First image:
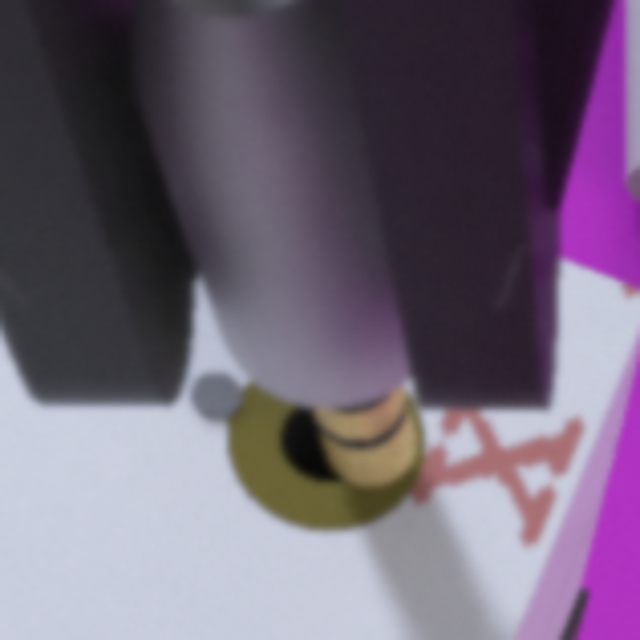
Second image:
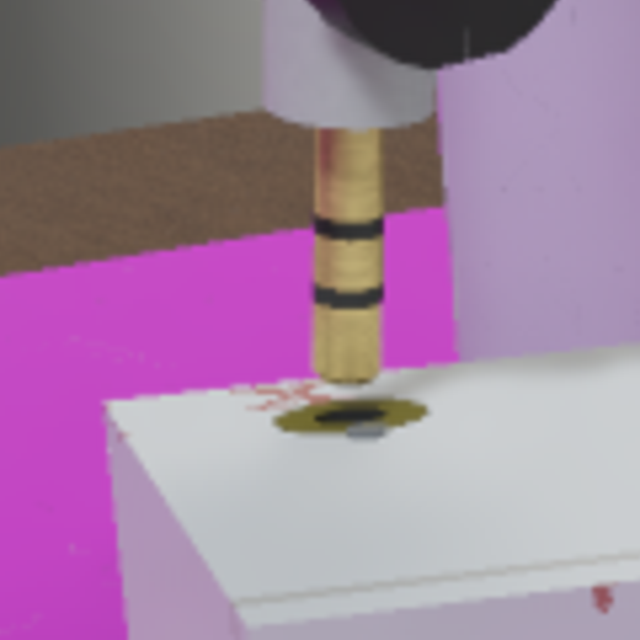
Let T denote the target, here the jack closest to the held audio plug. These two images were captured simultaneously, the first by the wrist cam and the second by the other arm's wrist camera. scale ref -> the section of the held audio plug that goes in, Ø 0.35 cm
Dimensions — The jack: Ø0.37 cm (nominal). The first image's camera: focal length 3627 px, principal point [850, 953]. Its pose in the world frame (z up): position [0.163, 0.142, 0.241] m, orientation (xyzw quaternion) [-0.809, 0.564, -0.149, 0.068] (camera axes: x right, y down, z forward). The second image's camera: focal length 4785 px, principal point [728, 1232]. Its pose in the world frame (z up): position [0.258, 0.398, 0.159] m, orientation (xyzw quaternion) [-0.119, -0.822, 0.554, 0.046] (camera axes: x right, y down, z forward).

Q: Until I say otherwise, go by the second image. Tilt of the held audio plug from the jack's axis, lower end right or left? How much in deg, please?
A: 5° left
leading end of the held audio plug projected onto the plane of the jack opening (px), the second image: [349, 408]
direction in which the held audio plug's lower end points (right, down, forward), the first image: [-0.02, 0.25, 0.97]
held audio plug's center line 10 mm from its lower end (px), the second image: [348, 185]
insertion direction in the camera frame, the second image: [0.06, 0.92, 0.38]
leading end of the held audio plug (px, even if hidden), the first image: [372, 449]
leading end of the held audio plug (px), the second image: [346, 379]
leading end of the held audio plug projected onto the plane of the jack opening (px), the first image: [371, 464]

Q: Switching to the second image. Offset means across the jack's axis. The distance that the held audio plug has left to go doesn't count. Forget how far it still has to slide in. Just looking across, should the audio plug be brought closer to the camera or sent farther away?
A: closer

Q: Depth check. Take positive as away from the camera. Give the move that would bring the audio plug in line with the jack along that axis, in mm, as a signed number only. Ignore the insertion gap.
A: -2

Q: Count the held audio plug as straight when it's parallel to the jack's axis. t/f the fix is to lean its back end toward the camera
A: false
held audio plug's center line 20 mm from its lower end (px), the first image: [312, 225]
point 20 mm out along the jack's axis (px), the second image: [315, 13]
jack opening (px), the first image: [326, 440]
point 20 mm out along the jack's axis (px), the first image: [342, 204]
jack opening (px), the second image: [351, 416]
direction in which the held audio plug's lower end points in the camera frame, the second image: [-0.05, 0.88, 0.47]

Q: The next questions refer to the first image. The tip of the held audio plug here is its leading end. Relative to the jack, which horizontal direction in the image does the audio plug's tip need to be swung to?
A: Left
